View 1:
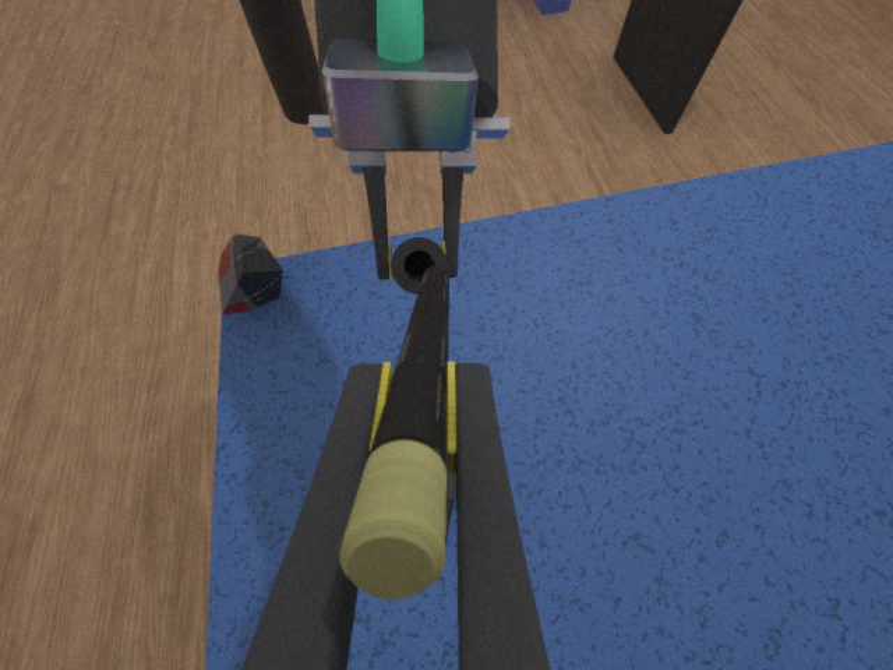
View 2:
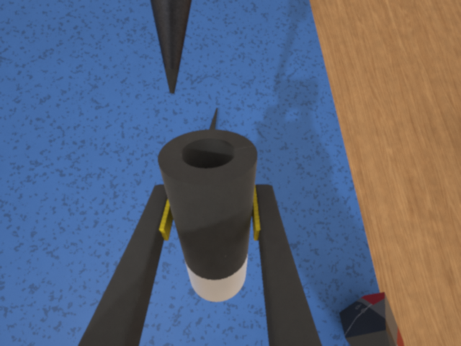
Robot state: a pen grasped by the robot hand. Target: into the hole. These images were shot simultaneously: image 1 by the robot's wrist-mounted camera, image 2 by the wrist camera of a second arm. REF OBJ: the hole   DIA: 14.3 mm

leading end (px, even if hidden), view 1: [437, 268]
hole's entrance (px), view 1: [419, 266]
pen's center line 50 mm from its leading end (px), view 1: [432, 301]
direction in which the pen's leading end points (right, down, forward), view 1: [0.01, -0.36, 0.93]
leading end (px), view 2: [172, 93]
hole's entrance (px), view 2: [208, 151]
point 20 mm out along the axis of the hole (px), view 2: [201, 68]
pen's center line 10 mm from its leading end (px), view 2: [171, 38]
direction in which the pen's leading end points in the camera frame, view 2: [-0.13, 0.85, 0.51]
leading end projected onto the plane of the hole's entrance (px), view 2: [182, 151]
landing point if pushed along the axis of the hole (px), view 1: [434, 266]
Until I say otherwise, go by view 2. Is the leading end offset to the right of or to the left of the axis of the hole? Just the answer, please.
left
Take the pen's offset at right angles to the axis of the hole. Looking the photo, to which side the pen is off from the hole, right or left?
Left
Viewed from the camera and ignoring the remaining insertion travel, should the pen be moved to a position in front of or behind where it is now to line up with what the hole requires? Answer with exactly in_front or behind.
in_front
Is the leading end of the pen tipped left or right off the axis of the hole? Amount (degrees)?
left, 9°
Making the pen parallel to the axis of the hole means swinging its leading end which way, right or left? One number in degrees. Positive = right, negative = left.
9
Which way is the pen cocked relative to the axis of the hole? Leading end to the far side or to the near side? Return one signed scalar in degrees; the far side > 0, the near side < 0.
-7
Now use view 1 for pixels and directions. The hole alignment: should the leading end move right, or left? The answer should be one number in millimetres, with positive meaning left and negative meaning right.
6.9
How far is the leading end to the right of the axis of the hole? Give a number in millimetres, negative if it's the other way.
6.9
